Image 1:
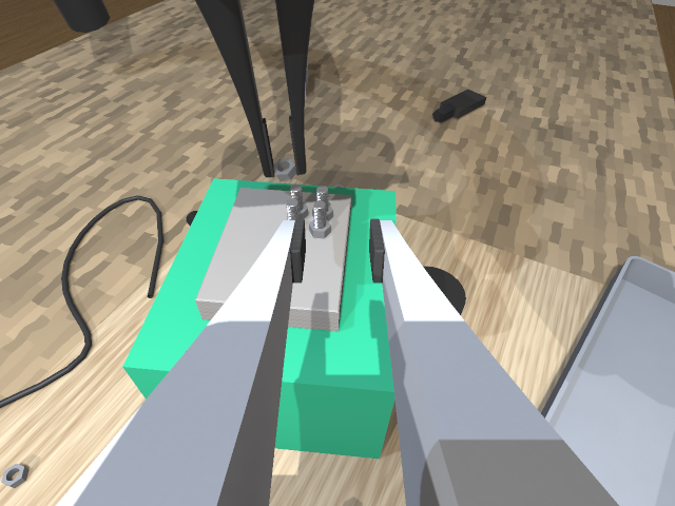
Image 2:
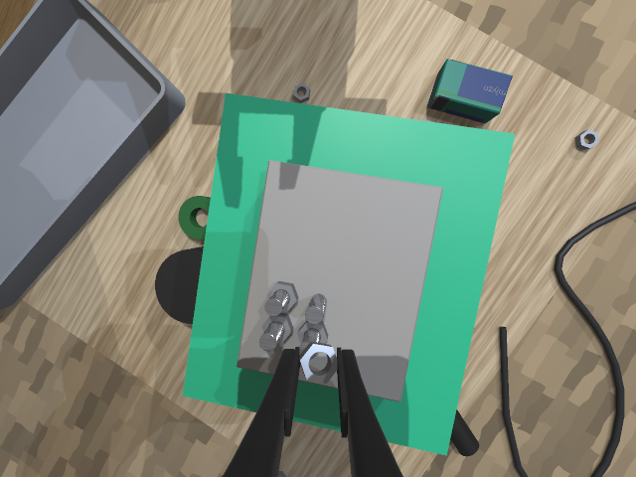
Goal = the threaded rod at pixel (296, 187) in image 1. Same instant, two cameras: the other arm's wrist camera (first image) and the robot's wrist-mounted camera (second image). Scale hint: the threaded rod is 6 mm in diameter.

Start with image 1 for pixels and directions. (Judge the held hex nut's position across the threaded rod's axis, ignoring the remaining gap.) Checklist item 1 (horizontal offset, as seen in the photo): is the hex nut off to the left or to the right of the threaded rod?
Left
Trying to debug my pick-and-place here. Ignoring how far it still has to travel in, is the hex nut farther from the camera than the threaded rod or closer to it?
Closer
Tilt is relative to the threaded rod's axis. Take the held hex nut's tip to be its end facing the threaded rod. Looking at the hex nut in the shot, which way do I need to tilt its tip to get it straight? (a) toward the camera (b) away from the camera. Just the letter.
a
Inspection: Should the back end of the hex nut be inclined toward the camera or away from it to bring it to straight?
The back end should be inclined 12° away from the camera.
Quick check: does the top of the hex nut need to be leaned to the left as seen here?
No.
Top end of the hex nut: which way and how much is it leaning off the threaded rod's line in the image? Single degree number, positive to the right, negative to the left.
-15°
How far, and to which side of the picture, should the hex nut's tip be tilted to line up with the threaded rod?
15° to the left
